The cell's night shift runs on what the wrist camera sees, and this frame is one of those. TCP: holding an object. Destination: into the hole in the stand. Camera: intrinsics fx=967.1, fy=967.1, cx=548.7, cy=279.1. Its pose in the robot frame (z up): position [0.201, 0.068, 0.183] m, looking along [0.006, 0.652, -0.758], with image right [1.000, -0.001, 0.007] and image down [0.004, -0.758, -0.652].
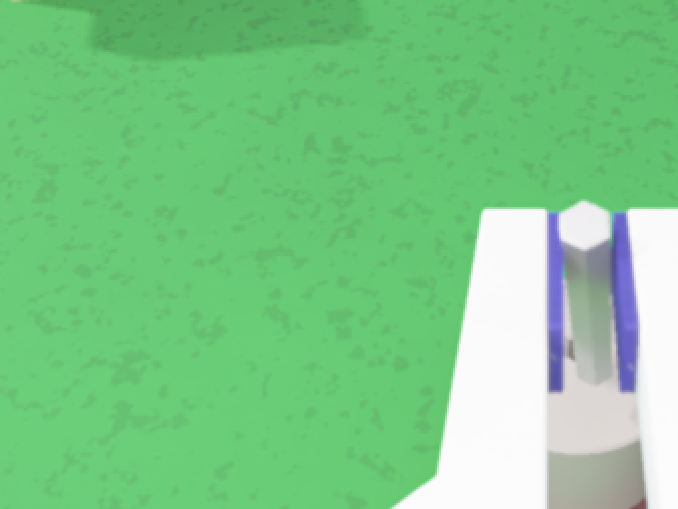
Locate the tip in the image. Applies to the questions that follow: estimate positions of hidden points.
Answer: (594, 368)
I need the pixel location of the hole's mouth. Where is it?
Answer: (586, 347)
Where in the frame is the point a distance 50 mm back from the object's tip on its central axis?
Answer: (586, 247)
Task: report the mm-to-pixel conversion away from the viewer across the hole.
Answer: 4.1
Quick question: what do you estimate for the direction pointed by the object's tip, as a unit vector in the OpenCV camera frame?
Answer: [0.06, 0.41, 0.91]
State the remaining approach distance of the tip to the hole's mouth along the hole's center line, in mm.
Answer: 7.2 mm
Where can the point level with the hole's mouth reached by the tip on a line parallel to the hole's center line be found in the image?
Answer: (593, 390)
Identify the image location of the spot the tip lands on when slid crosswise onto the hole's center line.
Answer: (587, 324)
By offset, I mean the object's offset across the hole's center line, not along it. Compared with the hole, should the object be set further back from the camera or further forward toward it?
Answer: Further back
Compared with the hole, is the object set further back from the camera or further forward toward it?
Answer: Further forward
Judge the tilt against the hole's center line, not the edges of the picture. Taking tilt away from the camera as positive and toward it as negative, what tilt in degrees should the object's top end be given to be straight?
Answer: +17°
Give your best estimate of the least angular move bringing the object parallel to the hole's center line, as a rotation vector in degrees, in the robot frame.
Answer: [-16, 4, 0]
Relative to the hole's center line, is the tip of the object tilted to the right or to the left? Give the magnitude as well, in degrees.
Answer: right, 3 degrees
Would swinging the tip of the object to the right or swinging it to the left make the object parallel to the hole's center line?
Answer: left
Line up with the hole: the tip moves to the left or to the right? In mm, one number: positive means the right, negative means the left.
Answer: -1.8
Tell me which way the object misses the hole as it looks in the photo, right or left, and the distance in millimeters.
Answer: Right, 1.8 millimeters
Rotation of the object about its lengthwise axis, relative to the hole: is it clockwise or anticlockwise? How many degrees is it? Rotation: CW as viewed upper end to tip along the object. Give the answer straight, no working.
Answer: anticlockwise, 5 degrees
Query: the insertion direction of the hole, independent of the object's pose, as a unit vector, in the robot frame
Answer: [0.00, 0.00, -1.00]
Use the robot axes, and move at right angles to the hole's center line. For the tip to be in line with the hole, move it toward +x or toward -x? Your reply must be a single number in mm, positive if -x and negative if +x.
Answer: 1.0
